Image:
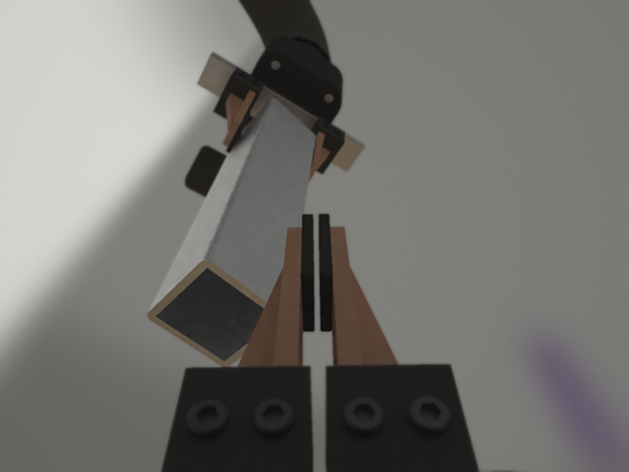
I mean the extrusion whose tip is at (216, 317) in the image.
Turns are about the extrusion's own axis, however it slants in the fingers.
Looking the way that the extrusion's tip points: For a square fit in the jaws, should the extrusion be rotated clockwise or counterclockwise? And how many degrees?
Clockwise, 12°
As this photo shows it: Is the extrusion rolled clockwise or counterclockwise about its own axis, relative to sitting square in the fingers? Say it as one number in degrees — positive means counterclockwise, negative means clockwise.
-12
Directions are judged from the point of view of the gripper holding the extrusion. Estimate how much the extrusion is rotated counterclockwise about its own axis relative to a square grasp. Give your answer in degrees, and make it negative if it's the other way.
12
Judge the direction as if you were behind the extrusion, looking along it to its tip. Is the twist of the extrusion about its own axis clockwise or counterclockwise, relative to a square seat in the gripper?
Counterclockwise
